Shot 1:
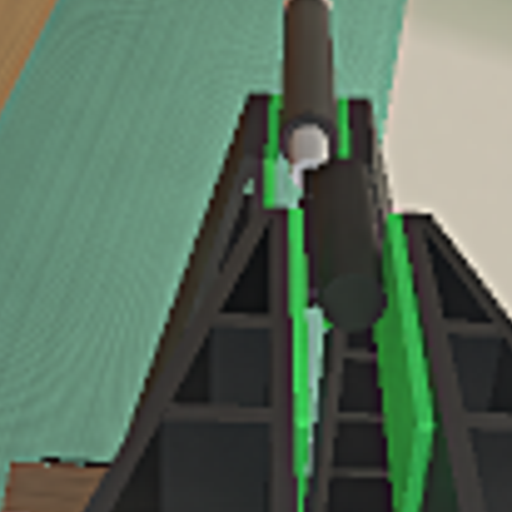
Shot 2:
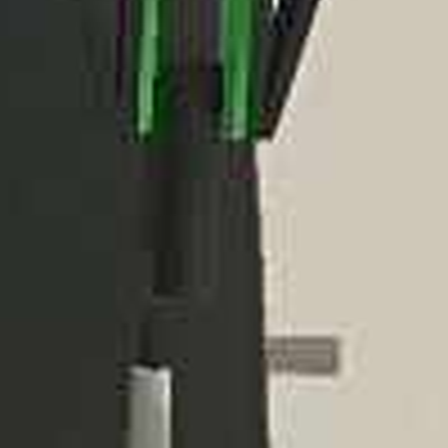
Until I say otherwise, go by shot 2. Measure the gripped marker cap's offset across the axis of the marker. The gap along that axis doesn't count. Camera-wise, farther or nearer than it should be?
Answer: Farther

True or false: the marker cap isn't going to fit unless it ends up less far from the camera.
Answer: True

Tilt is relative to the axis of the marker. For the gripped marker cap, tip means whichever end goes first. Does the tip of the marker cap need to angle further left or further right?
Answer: Further right

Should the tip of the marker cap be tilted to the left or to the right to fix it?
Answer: The tip should be tilted to the right.

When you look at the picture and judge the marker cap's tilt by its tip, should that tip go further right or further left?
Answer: The tip should go further right.

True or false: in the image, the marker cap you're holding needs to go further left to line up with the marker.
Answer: True

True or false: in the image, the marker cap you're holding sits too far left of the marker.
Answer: False

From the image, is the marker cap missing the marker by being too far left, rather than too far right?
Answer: No

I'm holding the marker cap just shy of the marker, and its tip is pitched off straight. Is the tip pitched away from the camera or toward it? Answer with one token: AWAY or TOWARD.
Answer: AWAY
